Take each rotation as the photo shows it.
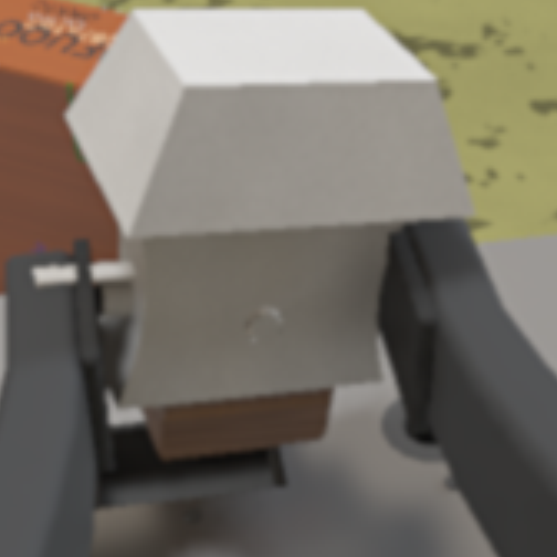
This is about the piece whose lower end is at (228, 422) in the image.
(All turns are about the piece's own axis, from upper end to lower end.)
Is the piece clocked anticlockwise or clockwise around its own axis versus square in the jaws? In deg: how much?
anticlockwise, 11 deg
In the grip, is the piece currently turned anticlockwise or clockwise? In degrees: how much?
anticlockwise, 11 deg
